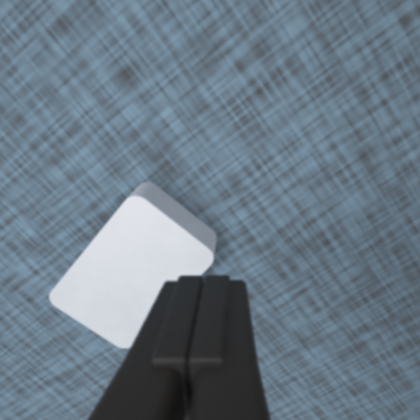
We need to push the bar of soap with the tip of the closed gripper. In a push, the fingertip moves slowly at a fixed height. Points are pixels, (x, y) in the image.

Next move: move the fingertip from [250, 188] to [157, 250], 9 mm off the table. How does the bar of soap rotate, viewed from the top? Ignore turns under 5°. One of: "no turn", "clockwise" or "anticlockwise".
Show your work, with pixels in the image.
In the image, it goes mostly left.
The center of mass is at [135, 267].
The push's line passes through the center of mass.
Pushing left, through the center of mass, slides it with almost no turn.
Answer: no turn
